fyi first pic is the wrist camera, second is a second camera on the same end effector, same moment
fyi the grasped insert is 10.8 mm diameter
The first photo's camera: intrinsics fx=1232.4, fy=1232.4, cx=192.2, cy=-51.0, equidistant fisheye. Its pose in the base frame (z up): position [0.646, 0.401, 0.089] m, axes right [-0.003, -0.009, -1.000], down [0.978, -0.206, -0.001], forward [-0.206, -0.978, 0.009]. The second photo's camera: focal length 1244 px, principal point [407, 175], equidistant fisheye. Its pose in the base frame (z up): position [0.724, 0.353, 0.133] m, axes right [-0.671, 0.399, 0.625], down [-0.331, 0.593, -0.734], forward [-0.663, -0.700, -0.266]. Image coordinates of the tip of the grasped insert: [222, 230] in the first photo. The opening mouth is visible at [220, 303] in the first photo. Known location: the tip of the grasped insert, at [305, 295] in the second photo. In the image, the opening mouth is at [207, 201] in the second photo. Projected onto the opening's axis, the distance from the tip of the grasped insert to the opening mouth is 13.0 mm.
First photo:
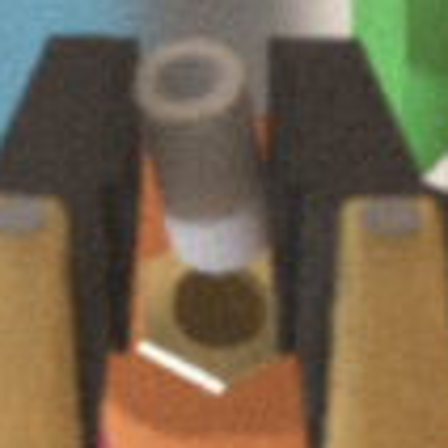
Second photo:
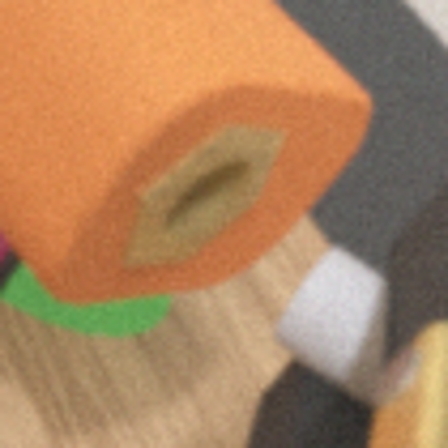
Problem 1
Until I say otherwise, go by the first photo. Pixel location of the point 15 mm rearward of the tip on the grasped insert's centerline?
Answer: [199, 129]
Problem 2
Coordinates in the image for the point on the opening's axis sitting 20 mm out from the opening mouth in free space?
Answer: [223, 220]
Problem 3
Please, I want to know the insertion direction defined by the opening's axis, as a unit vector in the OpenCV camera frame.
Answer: [0.01, 0.65, 0.76]
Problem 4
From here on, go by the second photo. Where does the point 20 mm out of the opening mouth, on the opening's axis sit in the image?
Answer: [342, 350]
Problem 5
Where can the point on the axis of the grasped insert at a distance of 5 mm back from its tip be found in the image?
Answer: [349, 324]
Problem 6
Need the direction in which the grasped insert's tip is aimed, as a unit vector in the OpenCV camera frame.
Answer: [-0.83, -0.54, 0.13]
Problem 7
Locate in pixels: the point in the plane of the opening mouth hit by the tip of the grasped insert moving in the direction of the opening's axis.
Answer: [220, 201]
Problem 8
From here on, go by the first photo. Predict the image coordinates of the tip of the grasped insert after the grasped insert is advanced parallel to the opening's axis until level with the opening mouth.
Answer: [221, 283]
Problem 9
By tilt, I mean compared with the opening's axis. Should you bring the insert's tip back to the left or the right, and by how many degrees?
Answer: The left, 10°
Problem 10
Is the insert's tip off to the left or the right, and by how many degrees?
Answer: The right, 10°
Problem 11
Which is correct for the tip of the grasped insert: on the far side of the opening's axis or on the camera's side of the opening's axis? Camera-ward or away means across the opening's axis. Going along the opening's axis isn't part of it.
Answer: far side
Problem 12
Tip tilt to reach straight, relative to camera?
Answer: 12° away from the camera.
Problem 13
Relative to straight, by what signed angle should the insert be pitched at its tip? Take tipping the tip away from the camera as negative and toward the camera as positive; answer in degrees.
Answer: -12°
